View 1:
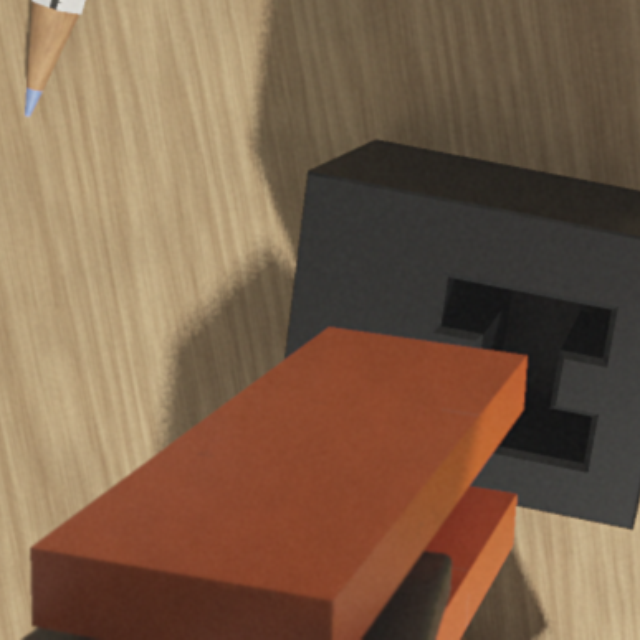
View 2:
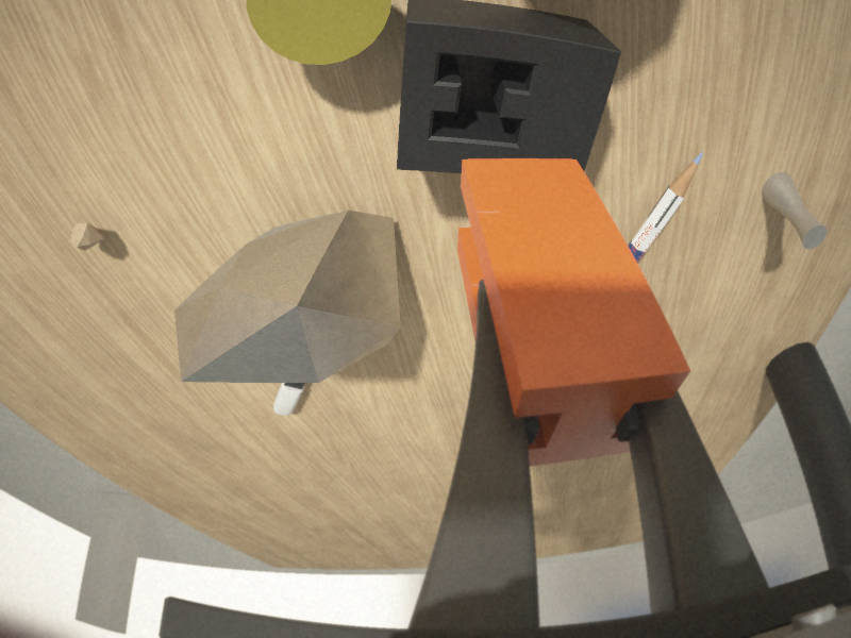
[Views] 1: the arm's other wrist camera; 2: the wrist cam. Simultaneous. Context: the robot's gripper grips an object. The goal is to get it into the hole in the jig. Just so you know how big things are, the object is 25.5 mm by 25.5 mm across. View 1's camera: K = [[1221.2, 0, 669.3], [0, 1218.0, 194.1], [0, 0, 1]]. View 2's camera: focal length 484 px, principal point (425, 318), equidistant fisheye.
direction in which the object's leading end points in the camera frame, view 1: [0.15, -0.21, 0.97]
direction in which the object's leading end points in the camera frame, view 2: [-0.08, -0.75, 0.66]
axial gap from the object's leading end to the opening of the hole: 43.2 mm

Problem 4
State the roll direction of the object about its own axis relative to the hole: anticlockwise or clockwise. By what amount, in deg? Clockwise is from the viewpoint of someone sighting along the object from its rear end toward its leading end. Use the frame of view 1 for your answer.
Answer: anticlockwise, 5 degrees

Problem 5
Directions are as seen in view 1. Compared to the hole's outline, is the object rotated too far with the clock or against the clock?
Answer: against
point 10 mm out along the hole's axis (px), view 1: (502, 395)
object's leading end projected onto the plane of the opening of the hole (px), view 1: (496, 333)

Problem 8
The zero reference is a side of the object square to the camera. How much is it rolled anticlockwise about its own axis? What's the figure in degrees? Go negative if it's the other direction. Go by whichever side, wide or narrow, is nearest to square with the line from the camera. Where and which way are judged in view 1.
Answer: 35

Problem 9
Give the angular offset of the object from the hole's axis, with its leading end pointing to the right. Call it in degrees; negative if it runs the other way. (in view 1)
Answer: 4

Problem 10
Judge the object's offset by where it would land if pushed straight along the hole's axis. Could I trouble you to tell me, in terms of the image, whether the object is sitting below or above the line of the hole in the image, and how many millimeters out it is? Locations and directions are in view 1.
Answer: Above, 6.7 mm

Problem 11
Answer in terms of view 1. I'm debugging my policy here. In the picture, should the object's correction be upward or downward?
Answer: Downward

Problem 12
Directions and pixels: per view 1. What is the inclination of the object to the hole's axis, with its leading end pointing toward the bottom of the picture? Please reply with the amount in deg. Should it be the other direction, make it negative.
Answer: -1

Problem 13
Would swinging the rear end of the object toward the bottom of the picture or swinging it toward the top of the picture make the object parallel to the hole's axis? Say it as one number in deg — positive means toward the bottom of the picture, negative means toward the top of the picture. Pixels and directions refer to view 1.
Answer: -1
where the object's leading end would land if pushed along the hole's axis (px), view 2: (491, 121)
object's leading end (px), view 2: (514, 206)
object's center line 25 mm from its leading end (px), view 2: (542, 281)
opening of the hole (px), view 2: (481, 102)

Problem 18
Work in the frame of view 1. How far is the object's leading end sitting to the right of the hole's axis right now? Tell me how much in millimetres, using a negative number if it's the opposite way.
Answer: -2.9

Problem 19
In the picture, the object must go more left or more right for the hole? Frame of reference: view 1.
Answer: More right
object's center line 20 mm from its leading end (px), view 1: (358, 508)
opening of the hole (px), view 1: (515, 373)
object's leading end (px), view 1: (421, 436)
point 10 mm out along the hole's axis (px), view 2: (485, 116)
